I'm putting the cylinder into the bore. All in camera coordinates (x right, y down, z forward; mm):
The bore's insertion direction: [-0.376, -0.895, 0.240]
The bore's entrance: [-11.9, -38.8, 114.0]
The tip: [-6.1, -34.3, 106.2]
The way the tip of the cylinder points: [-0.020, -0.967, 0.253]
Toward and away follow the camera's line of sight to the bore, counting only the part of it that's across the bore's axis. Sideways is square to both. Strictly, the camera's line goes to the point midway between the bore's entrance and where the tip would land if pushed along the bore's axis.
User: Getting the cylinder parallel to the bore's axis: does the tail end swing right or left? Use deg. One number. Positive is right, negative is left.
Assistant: +20.7

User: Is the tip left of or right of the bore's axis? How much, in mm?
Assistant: Right, 4.0 mm

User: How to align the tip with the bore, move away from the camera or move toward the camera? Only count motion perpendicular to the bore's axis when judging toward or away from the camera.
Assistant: Away
